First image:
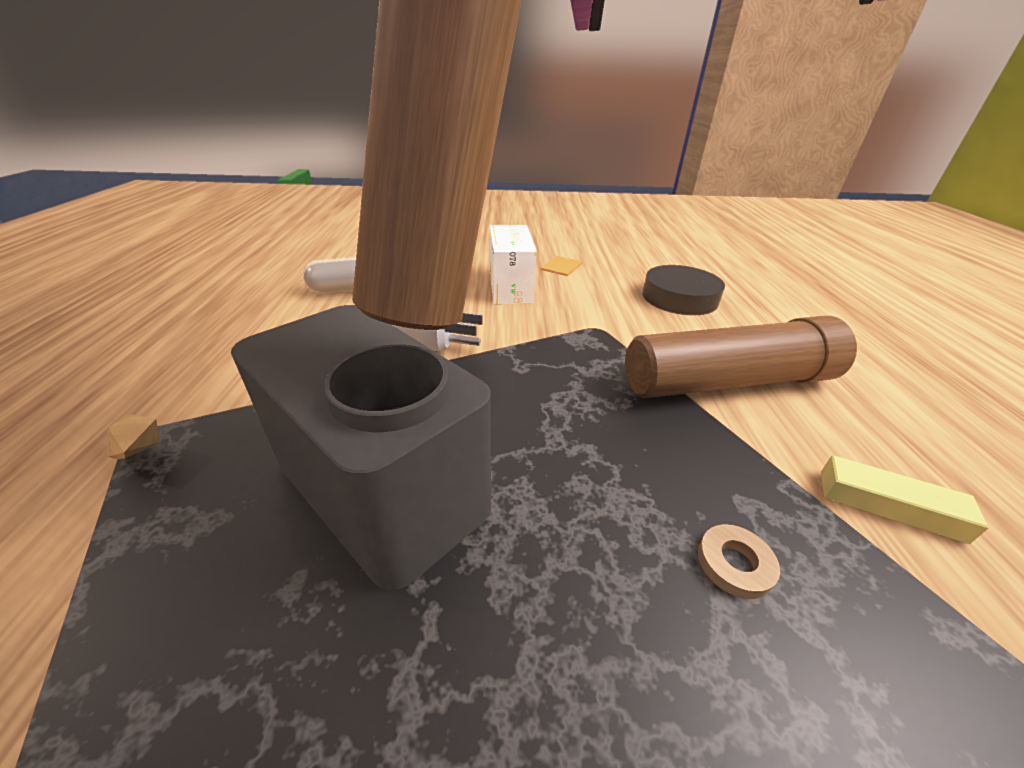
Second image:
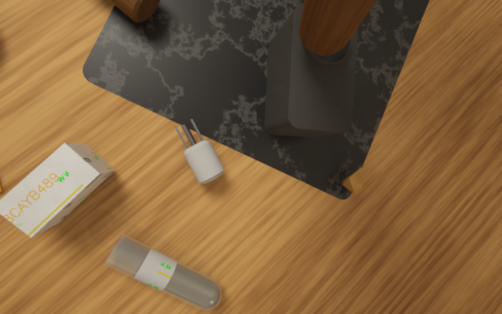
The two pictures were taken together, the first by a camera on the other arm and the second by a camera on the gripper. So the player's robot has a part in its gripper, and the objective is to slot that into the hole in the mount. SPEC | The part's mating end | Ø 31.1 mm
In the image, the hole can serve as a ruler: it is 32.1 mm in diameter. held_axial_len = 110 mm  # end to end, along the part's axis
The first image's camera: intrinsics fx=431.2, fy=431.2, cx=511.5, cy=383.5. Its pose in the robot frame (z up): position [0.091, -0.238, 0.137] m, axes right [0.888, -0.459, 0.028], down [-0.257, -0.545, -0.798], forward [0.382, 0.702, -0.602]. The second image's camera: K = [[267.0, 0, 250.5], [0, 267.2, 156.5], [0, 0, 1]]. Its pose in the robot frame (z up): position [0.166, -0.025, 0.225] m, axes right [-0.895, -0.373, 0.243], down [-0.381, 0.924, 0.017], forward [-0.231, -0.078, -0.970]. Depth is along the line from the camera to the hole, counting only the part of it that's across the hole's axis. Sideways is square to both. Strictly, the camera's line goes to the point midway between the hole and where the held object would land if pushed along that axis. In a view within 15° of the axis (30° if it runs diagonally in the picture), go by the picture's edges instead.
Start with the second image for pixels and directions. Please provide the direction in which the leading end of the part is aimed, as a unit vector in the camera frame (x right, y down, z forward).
[0.09, -0.04, 1.00]
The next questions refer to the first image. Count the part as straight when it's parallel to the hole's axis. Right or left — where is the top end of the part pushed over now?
It is pushed over to the right.
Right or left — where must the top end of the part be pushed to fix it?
It must be pushed to the left.
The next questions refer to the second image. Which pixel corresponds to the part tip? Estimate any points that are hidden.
(324, 30)
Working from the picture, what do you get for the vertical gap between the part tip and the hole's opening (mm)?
14
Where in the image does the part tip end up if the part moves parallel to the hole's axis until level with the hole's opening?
(313, 40)
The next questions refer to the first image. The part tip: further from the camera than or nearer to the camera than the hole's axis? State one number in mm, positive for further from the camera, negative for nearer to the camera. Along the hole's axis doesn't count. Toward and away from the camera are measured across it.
9
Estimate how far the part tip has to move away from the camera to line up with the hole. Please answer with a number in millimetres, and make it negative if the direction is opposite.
-9
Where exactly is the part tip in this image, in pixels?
(408, 314)
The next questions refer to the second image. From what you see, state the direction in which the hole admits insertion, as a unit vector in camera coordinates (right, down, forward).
[-0.24, -0.02, 0.97]
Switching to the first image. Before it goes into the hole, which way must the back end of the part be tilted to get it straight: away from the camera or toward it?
The back end must be tilted 12° toward the camera.
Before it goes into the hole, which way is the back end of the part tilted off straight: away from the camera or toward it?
The back end is tilted 12° away from the camera.
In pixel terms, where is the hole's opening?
(387, 375)
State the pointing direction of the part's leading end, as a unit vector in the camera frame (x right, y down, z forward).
[-0.22, 0.91, 0.36]
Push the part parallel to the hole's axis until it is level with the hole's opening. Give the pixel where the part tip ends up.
(413, 355)
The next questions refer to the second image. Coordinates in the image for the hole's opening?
(329, 38)
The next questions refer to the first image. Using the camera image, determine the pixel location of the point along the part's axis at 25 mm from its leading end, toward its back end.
(420, 225)
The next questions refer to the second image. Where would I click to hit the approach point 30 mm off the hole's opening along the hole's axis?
(357, 16)
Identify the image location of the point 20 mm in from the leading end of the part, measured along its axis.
(331, 14)
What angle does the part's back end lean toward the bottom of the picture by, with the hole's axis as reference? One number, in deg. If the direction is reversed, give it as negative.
-11
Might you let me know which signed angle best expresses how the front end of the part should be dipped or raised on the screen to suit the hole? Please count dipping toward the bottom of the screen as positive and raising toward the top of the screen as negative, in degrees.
-11°
